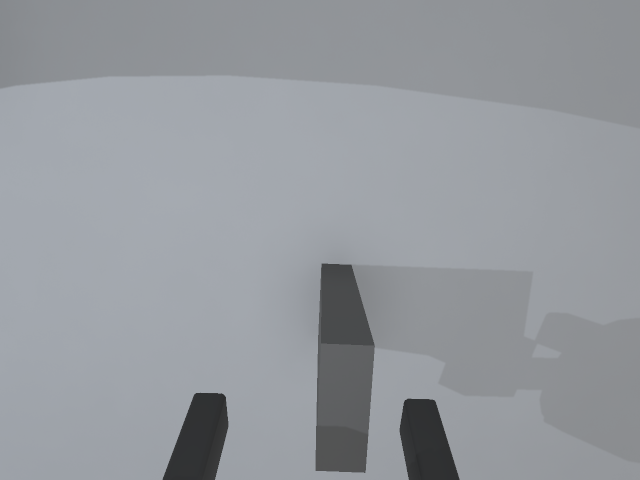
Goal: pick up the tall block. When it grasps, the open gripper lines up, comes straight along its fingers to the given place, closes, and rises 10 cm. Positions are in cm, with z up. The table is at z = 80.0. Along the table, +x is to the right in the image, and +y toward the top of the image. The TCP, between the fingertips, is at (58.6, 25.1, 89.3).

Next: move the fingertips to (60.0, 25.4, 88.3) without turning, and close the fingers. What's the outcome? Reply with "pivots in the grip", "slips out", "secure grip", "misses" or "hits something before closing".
secure grip

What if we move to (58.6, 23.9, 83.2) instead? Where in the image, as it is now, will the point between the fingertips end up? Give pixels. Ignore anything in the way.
(316, 356)

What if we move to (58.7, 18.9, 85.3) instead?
(317, 478)

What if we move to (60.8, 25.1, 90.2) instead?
(386, 425)

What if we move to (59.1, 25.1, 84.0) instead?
(328, 339)

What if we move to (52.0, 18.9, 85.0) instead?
(174, 474)

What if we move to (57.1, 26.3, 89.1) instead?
(269, 372)

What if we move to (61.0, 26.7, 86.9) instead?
(377, 332)

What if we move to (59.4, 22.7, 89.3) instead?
(338, 473)
